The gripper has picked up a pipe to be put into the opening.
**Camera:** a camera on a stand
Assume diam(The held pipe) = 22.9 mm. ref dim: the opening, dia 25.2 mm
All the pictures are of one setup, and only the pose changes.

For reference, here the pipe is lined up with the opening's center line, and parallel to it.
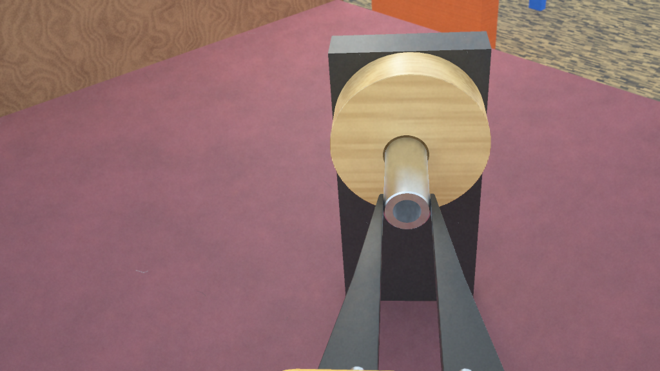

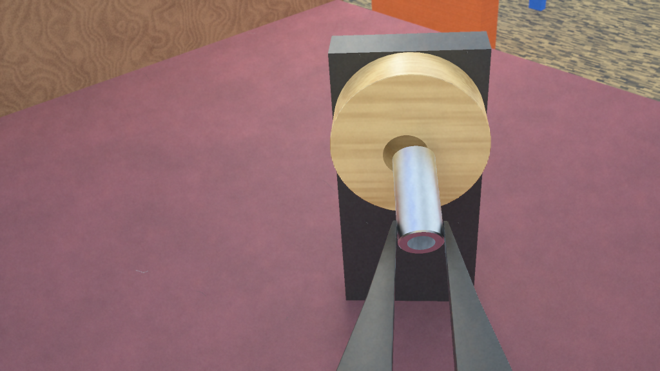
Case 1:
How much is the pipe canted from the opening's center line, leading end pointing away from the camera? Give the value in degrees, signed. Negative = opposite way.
-22
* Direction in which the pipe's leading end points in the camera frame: [-0.01, -0.83, 0.56]

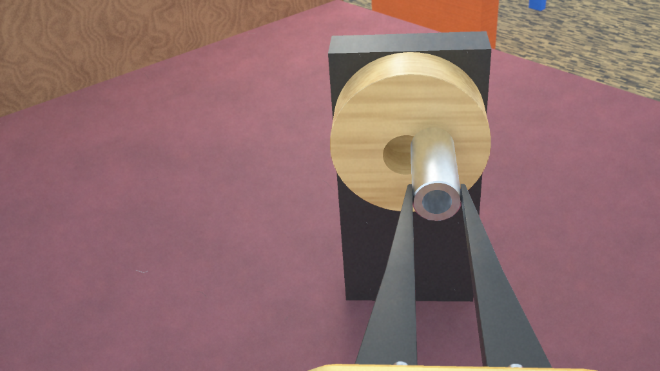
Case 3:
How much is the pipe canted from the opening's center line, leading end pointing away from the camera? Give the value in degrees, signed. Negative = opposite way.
+1
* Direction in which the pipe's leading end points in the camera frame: [0.08, -0.55, 0.83]

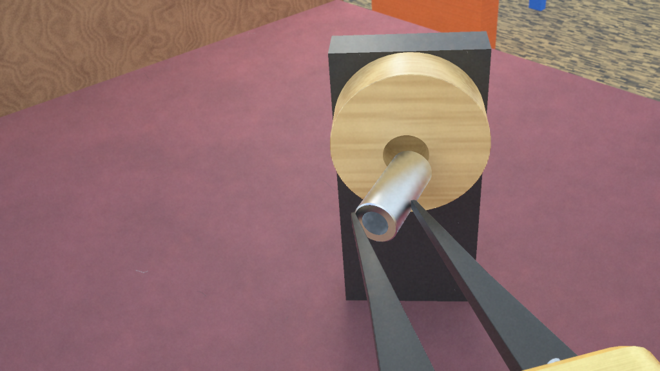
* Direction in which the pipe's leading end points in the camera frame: [0.43, -0.53, 0.73]

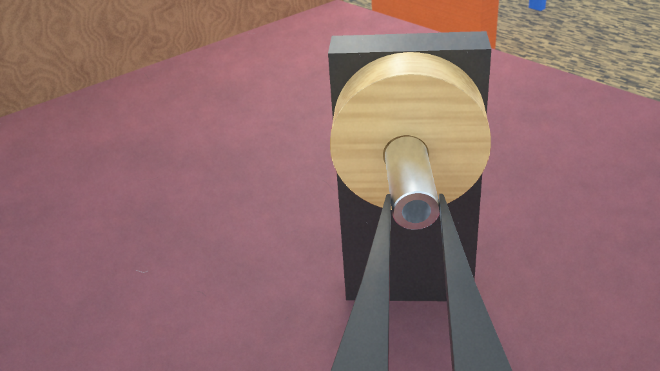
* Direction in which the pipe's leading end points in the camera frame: [-0.01, -0.56, 0.83]

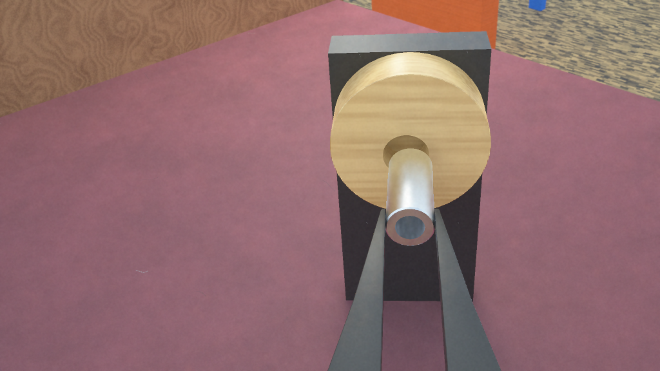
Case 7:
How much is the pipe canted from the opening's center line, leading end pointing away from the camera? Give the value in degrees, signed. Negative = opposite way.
0
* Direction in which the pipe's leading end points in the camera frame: [0.10, -0.57, 0.82]

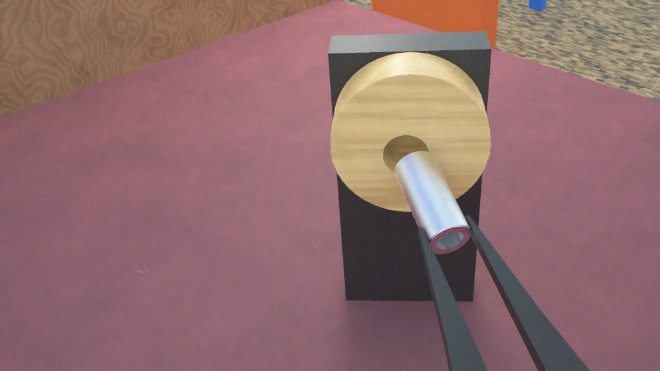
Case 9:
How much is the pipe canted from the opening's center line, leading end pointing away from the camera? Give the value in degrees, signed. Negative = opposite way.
-17
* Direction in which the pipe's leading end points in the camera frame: [-0.26, -0.73, 0.63]
